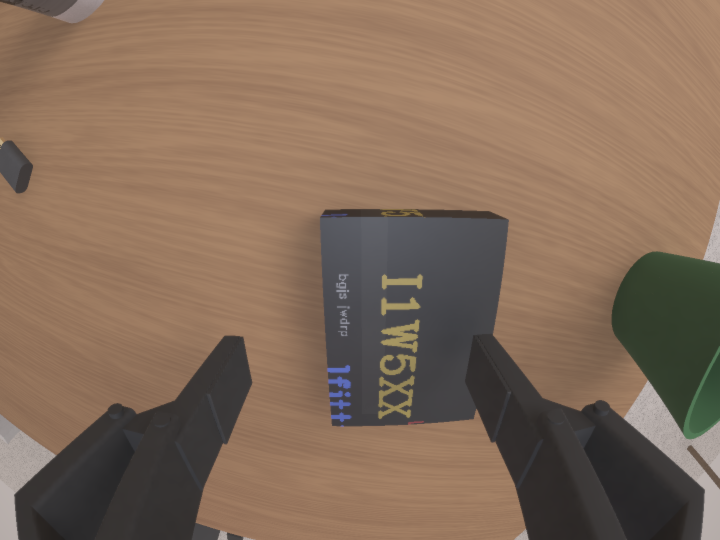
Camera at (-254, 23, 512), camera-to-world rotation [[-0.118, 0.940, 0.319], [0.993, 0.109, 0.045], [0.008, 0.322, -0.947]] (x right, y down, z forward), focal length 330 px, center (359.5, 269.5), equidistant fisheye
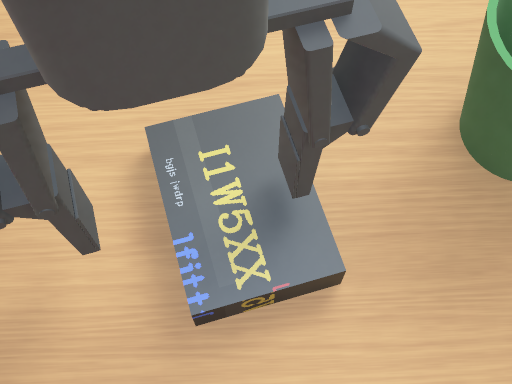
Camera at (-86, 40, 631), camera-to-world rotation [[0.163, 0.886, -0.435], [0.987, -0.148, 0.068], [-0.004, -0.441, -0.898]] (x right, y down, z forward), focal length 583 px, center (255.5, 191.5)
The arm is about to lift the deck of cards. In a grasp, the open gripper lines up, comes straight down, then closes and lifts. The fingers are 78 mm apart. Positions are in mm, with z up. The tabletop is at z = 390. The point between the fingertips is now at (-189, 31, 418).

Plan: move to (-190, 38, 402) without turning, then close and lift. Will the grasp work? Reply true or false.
false

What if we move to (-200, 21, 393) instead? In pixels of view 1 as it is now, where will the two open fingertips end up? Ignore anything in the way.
(243, 300) and (434, 300)

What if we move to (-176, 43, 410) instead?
(285, 378) and (481, 374)

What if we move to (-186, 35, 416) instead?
(260, 365) and (473, 362)

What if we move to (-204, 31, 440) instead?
(225, 359) and (505, 356)
